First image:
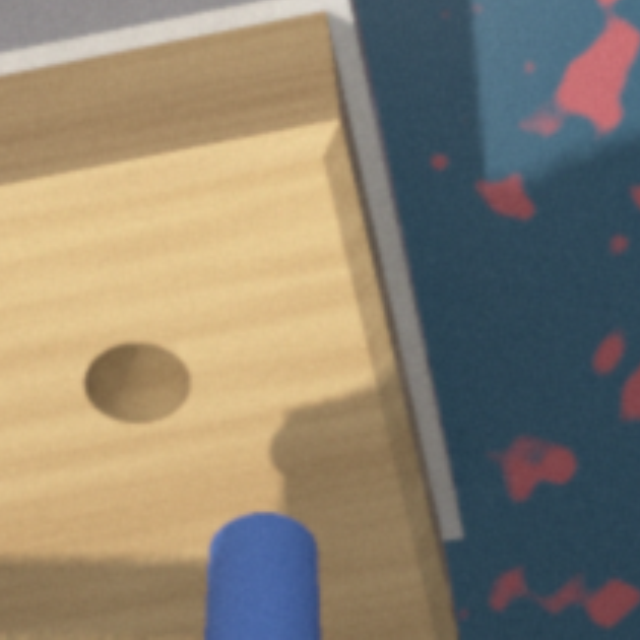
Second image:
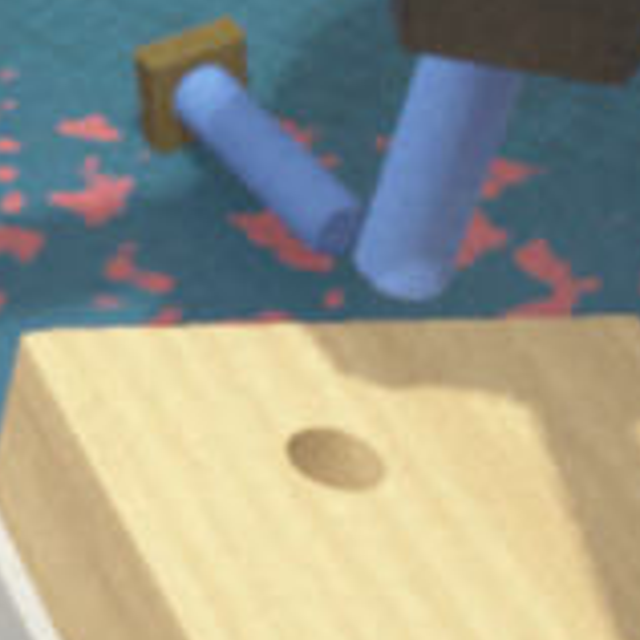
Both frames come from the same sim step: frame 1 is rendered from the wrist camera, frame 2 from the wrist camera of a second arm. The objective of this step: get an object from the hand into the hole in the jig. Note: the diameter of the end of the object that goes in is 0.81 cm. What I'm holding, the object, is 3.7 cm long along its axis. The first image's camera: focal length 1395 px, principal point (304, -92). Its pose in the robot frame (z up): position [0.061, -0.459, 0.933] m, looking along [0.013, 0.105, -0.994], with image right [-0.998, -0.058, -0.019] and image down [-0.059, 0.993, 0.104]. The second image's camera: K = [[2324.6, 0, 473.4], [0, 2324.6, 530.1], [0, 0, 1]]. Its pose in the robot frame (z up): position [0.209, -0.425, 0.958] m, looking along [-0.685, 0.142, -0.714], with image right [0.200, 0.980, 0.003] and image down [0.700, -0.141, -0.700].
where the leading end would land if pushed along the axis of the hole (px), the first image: (260, 422)
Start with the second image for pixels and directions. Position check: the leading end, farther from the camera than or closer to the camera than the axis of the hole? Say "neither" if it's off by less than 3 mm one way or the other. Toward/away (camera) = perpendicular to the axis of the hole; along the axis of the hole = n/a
farther
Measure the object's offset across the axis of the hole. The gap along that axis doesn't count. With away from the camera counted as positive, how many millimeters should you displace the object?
-10.8 mm
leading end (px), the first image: (263, 540)
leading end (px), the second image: (398, 278)
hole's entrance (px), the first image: (137, 383)
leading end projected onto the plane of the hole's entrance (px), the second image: (360, 392)
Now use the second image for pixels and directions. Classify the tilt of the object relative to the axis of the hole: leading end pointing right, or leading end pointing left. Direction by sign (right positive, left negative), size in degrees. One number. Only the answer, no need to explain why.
0
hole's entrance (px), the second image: (336, 459)
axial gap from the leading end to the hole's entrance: 11.7 mm
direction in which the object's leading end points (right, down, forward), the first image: [-0.02, -0.42, 0.91]
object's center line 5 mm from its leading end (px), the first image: (262, 599)
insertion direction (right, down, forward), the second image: [-0.30, 0.76, 0.57]
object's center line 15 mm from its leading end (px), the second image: (452, 123)
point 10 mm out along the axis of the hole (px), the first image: (129, 482)
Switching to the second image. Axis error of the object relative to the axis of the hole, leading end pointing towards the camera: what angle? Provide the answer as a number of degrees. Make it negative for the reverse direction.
-1
